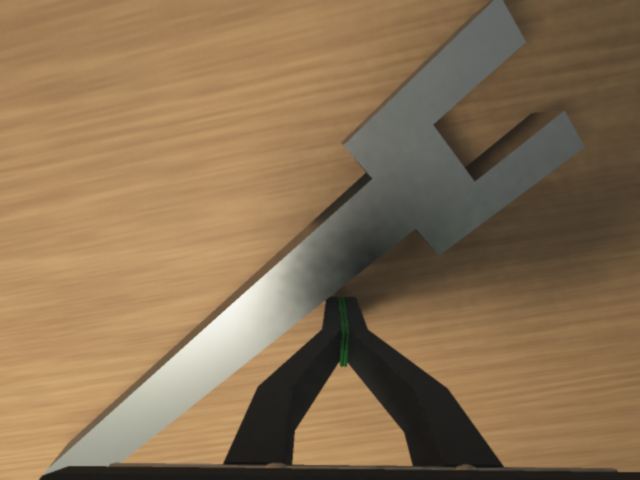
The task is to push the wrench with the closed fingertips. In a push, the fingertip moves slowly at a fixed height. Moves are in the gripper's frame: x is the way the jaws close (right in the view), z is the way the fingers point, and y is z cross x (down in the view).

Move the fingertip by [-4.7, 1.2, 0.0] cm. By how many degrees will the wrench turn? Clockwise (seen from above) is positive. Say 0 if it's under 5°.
0

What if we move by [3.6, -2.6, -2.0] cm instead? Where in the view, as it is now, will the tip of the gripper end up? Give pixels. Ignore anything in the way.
[454, 285]
